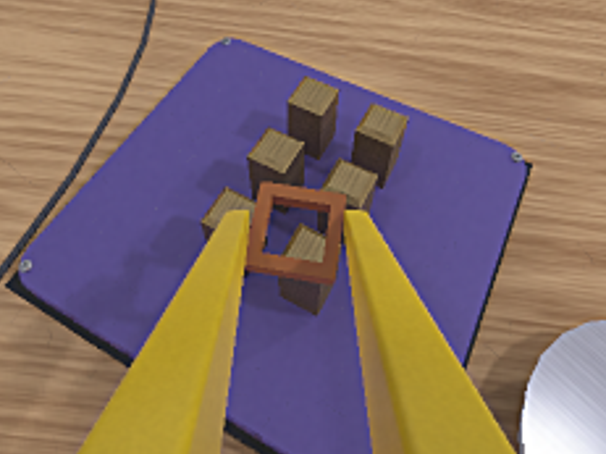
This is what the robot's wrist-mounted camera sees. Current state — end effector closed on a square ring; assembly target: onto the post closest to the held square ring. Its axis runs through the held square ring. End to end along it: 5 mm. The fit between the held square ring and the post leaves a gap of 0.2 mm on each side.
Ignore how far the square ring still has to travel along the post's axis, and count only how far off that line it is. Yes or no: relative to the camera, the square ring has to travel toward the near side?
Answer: No
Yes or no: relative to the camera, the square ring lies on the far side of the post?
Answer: No
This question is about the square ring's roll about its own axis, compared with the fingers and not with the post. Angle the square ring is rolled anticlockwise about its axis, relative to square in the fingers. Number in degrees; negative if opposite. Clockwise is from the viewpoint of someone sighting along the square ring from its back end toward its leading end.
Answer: -10.0
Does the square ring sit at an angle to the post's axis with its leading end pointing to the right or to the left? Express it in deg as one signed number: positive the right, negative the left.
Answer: 0.0
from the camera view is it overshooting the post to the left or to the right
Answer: to the left
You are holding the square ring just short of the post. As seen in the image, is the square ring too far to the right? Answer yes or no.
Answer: No
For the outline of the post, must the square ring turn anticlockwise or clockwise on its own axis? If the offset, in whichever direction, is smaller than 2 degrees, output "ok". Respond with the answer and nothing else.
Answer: Clockwise
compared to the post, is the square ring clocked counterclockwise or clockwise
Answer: counterclockwise
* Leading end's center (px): (296, 235)
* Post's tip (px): (309, 249)
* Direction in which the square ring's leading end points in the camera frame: [0.00, 0.57, 0.82]
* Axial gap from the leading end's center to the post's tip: 27.0 mm
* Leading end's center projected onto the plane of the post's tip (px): (296, 277)
